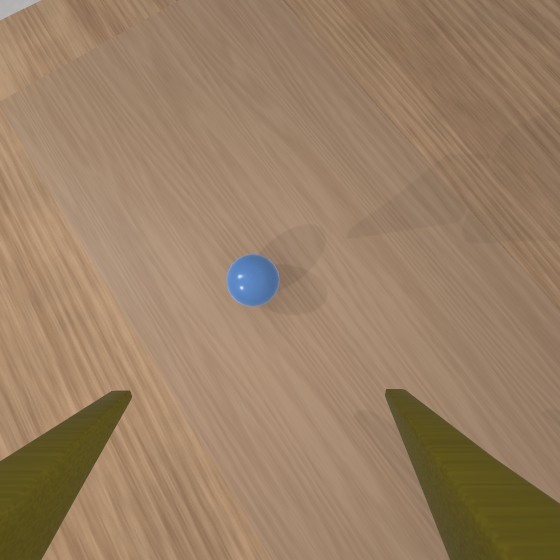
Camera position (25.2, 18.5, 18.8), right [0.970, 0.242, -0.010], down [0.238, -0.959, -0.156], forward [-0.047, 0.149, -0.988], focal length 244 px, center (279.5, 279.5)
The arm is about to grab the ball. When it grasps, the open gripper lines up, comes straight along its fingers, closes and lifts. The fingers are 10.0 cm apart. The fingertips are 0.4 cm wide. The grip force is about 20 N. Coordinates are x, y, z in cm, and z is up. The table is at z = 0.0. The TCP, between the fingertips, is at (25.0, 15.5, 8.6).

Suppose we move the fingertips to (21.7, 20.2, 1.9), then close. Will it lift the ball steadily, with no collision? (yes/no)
yes

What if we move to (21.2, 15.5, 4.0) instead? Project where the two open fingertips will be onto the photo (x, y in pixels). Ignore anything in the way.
(118, 353) and (289, 352)

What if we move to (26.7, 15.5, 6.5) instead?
(192, 389) and (402, 388)
